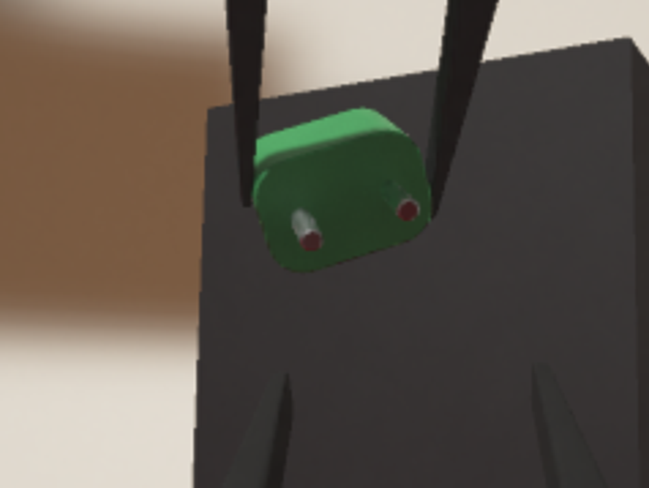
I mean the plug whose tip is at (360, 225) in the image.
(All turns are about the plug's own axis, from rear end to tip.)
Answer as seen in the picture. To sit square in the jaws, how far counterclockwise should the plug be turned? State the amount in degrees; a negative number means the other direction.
-21
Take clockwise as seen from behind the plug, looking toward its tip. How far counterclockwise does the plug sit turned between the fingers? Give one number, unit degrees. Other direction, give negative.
-21
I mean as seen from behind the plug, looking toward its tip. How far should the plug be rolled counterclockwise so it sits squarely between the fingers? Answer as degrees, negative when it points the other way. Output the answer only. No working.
21
